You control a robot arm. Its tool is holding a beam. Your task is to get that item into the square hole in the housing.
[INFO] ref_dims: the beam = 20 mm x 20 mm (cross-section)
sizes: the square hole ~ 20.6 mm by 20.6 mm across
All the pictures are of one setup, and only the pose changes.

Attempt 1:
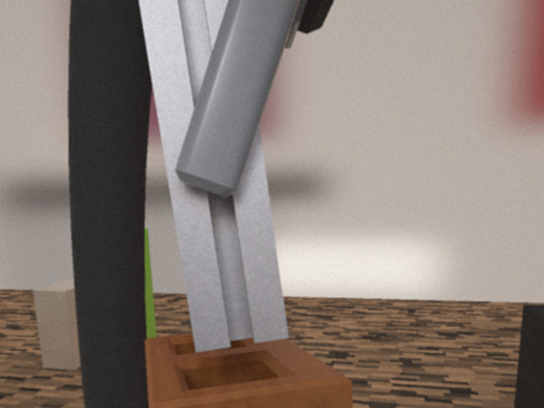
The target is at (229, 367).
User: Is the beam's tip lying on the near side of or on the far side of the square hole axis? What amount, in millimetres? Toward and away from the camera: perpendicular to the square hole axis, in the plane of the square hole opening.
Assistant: Far side, 0.4 mm

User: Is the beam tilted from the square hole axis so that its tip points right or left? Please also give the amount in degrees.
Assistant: Right, 5 degrees

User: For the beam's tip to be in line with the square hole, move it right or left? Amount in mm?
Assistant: Left, 3.2 mm
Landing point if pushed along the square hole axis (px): (243, 366)
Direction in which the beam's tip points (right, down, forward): [0.14, 0.98, 0.11]

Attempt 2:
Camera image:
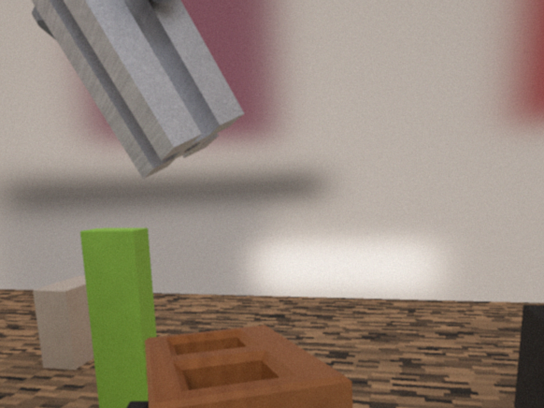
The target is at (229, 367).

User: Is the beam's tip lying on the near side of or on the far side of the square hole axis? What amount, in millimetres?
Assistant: Far side, 2.6 mm

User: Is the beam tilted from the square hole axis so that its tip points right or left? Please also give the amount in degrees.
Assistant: Right, 28 degrees

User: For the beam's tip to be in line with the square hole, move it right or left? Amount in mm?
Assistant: Right, 5.1 mm
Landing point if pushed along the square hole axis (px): (208, 366)
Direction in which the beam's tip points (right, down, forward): [0.51, 0.84, 0.19]

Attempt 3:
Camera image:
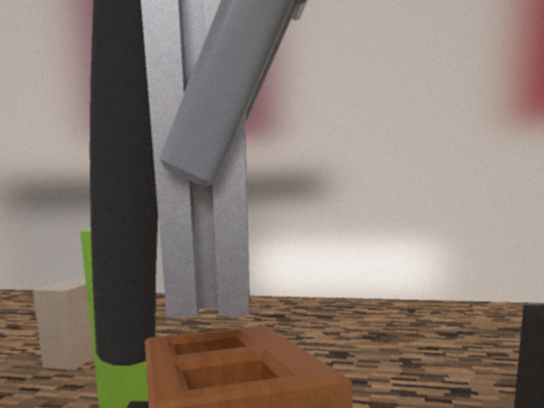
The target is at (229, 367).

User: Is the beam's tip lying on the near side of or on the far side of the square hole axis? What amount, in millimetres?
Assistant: Far side, 14.6 mm

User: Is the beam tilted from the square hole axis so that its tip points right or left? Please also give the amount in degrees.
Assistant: Left, 1 degree

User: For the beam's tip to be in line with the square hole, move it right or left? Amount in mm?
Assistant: Right, 3.3 mm
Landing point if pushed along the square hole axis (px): (215, 353)
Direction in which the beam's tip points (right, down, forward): [0.02, 0.96, 0.28]

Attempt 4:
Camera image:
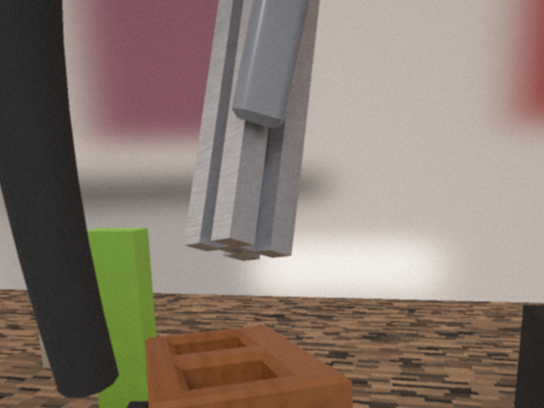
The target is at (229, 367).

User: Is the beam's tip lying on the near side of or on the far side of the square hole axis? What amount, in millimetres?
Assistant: Far side, 12.7 mm

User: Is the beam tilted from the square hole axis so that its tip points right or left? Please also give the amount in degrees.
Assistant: Left, 11 degrees

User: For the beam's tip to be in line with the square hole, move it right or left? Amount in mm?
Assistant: Left, 3.7 mm
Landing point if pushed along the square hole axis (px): (243, 353)
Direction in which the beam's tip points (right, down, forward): [-0.12, 0.98, -0.14]

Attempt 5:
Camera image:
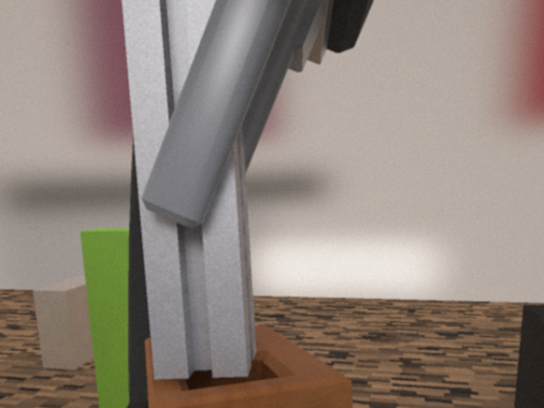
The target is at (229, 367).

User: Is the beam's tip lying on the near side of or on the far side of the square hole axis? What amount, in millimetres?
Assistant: Near side, 0.7 mm

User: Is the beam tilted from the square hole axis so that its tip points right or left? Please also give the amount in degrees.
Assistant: 0 degrees

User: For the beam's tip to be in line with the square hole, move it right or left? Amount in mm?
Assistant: Right, 4.5 mm
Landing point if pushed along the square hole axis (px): (210, 370)
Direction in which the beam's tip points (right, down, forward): [0.06, 0.99, 0.10]

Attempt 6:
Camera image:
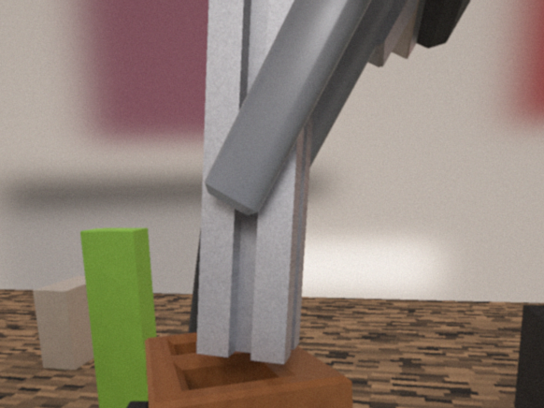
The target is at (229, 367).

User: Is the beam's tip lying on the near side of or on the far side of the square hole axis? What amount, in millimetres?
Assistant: Far side, 2.3 mm

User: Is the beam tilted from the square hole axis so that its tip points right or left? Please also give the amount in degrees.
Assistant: Left, 6 degrees

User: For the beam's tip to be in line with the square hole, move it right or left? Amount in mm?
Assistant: Left, 5.4 mm
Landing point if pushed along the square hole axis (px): (252, 363)
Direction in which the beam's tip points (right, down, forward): [-0.05, 0.99, 0.12]

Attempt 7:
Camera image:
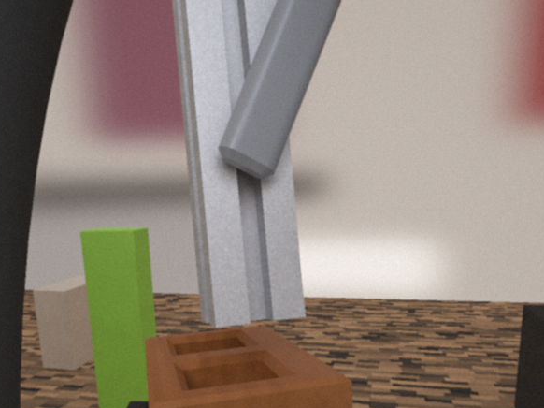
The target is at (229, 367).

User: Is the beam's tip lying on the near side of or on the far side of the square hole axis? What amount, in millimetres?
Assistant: Far side, 0.4 mm

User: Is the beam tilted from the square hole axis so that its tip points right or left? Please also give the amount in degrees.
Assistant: Right, 1 degree

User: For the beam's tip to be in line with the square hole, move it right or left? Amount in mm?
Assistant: Left, 5.6 mm
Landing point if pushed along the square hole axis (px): (253, 365)
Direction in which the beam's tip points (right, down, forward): [0.09, 1.00, 0.00]

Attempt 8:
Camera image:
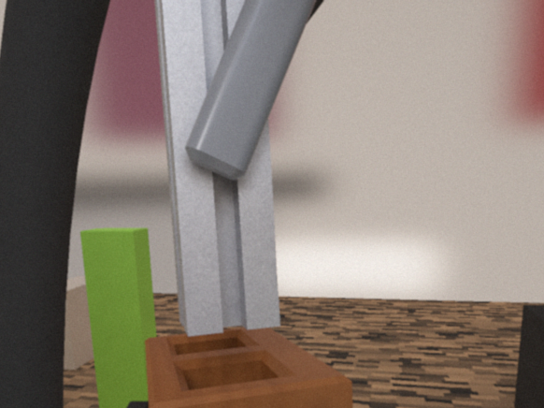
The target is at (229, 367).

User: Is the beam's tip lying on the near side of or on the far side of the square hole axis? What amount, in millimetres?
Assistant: 0.0 mm

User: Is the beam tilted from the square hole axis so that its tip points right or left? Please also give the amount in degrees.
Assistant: 0 degrees

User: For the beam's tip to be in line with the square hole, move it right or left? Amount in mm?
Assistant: 0.0 mm
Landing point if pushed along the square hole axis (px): (229, 367)
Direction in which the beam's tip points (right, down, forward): [0.06, 0.99, 0.09]
